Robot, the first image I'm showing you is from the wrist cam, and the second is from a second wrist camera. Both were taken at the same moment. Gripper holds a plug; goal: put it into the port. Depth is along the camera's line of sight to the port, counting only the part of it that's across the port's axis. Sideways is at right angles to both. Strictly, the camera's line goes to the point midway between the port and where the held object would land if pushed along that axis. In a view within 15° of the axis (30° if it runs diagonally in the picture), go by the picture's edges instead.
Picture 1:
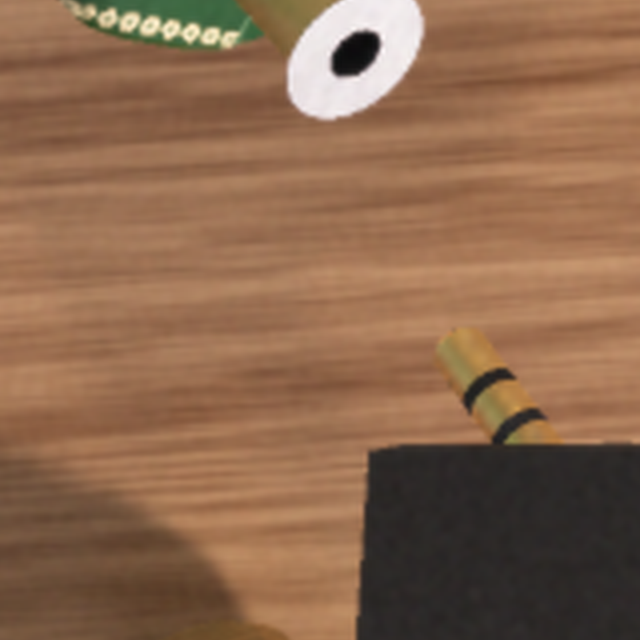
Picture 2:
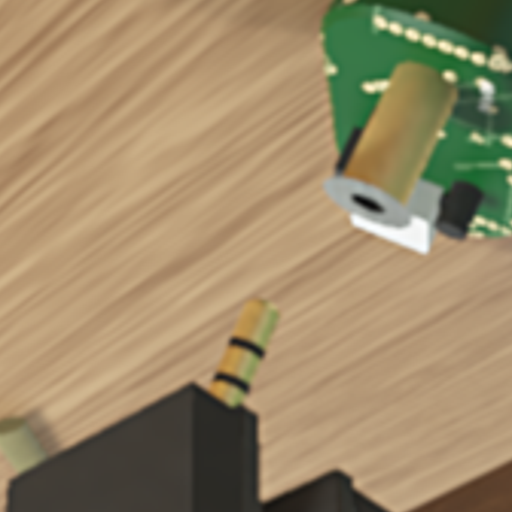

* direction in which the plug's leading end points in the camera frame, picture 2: [0.39, -0.89, 0.24]
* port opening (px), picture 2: (368, 203)

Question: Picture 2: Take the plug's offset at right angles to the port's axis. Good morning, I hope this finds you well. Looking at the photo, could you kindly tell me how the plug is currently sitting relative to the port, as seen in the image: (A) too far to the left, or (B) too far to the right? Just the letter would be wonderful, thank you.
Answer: A
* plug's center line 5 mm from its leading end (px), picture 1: (495, 398)
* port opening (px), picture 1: (355, 53)
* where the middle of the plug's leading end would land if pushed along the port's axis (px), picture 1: (314, 176)
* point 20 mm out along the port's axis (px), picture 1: (538, 258)

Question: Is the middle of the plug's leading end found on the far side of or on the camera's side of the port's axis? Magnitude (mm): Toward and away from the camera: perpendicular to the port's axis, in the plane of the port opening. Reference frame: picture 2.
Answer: camera's side, 8.6 mm
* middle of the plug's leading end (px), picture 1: (453, 342)
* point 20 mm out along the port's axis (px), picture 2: (282, 378)
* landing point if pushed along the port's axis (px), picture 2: (340, 154)
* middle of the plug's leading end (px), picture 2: (265, 304)

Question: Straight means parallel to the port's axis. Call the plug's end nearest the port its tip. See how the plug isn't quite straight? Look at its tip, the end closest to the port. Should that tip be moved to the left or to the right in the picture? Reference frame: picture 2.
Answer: Right

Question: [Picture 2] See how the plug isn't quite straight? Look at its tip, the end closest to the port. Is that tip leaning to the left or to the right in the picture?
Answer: Left
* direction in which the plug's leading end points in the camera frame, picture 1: [-0.52, -0.68, 0.51]
